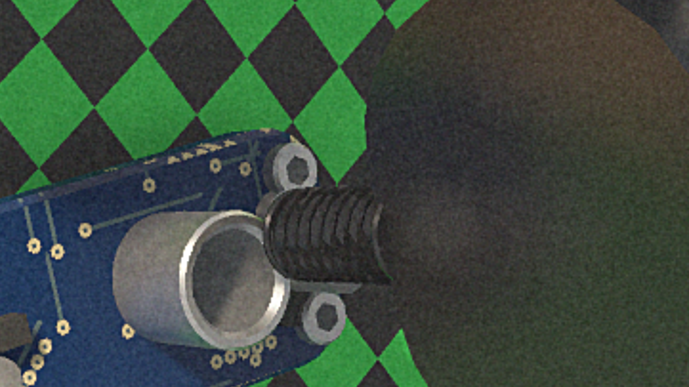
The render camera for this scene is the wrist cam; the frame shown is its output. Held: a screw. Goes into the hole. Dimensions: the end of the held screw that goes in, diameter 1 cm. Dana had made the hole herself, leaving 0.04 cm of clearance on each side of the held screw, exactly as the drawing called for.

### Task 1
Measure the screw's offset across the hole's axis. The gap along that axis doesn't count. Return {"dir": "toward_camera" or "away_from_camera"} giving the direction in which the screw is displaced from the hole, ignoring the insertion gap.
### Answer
{"dir": "away_from_camera"}
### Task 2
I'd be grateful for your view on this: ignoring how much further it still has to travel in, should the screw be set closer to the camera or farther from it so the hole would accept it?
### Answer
closer
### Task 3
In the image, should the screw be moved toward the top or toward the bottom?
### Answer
Bottom
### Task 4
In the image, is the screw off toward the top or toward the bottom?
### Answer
Top
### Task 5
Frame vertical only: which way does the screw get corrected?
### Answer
Toward the bottom
